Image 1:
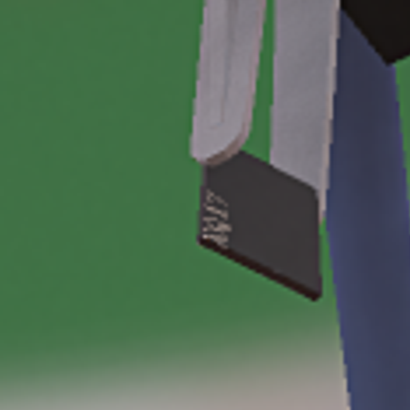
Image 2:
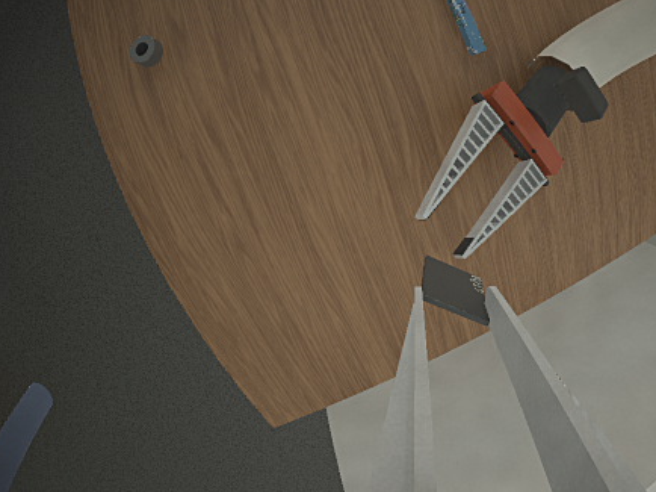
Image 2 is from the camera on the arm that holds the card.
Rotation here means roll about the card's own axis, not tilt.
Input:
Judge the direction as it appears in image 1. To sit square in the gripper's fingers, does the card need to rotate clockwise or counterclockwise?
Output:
clockwise
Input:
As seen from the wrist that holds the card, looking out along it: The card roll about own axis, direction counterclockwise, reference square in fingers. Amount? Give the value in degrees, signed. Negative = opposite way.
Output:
-23
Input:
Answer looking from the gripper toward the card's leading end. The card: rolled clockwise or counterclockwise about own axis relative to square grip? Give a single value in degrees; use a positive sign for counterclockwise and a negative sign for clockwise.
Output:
-23
